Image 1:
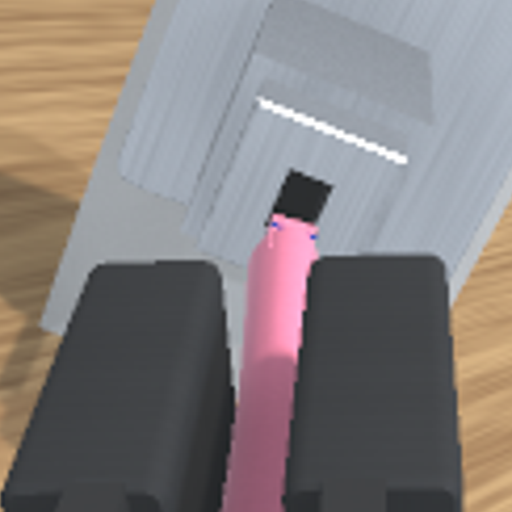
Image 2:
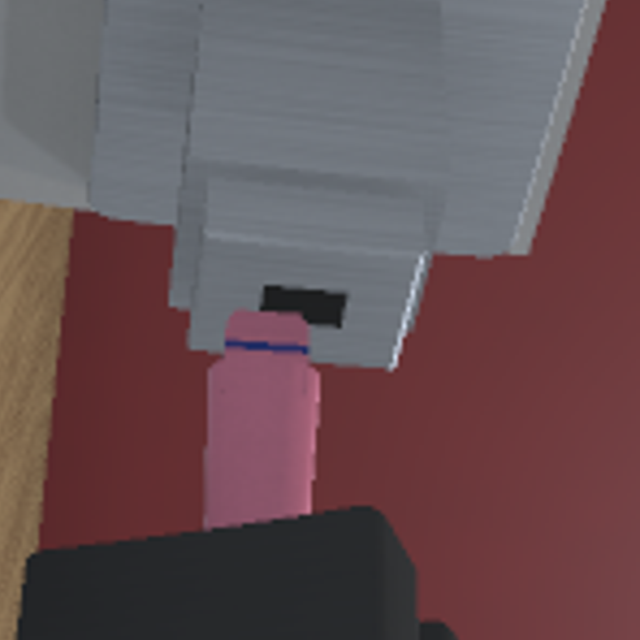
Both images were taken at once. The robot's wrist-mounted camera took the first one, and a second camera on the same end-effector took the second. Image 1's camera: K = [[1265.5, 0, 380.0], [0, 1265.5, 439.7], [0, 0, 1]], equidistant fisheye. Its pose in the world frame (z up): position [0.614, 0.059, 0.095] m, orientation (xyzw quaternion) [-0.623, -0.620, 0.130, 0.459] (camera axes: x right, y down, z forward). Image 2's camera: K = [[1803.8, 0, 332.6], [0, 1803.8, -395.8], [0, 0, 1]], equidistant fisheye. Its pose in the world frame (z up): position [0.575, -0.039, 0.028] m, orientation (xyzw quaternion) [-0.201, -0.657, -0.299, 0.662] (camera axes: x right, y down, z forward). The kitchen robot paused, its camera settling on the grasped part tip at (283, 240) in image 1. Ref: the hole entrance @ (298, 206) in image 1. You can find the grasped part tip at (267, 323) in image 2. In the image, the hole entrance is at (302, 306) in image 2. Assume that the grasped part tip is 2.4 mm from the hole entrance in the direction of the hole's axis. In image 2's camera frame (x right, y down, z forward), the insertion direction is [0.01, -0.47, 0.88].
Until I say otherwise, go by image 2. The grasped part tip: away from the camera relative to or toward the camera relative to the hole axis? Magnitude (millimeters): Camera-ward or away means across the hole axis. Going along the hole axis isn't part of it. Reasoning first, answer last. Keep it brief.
Image 2: tip at (267, 323), hole at (302, 306)
Image 1: tip at (283, 240), hole at (298, 206)
Let g be the gap along the axis, d the offset away from image 2's camera, and s the offset to the right in image 2
s ≈ -2.9 mm
In image 2 it looks 1.5 mm out along the axis: 0.77 g + 0.64 d + 0.01 s = 1.5
In image 1 it looks -0.8 mm across the axis (right is positive): 0.99 d + 0.14 s = -0.8
Solving: g = 2.3 mm, d = -0.4 mm
Final answer: 0.4 mm toward
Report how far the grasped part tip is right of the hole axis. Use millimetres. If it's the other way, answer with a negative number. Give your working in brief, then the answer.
Tip at (267, 323), hole at (302, 306)
Gap along the axis ≈ 2.4 mm
Pushed straight in, it lands at (268, 301)
Its miss has a component of 34.9 px left
Scale that way ≈ 12.07 px/mm
Offset = 34.9 / 12.07 = 2.9 mm
Final answer: -2.9
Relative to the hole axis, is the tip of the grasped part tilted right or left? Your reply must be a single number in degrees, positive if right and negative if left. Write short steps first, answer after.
Tip at (267, 323)
10 mm back along its center line: (261, 422)
If it were straight, that would be at (262, 419)
The difference has a component of 0.4 px left
At about 12.82 px/mm, that's 0.4 / 12.82 = 0.0 mm
Its rear end leans asin(0.0 / 10) = 0° that way
Final answer: 0
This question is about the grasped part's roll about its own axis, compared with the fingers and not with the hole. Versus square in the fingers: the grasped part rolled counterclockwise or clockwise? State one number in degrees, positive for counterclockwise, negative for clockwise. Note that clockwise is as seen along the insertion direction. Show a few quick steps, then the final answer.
Across its tip, its midline runs from (236, 321) to (297, 325)
Square in the fingers, that would run from (238, 328) to (296, 318)
So it's rolled about 23° clockwise
Final answer: -23
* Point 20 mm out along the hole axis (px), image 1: (280, 306)
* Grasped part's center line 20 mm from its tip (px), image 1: (275, 350)
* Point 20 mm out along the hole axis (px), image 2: (296, 502)
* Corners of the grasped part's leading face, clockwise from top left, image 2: (237, 309), (299, 314), (296, 337), (235, 332)
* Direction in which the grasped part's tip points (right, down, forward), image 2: [0.02, -0.51, 0.86]
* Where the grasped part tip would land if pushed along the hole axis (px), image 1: (285, 229)
